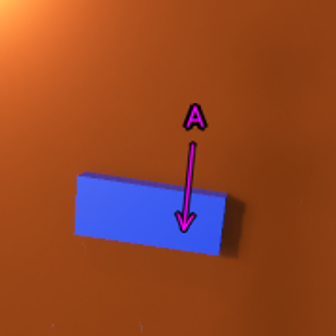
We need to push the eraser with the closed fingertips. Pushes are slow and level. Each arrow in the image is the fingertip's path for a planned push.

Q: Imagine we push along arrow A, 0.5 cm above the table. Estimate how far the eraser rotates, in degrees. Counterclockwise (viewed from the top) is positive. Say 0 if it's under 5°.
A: -40
